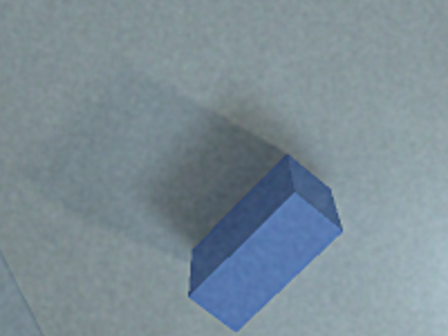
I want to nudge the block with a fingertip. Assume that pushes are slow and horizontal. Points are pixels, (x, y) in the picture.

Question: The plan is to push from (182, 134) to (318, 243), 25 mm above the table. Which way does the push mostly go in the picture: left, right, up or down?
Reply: right

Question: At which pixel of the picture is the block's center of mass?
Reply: (262, 241)

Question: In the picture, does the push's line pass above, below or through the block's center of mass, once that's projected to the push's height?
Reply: Above it

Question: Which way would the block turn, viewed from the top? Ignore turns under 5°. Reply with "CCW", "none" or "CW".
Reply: CW
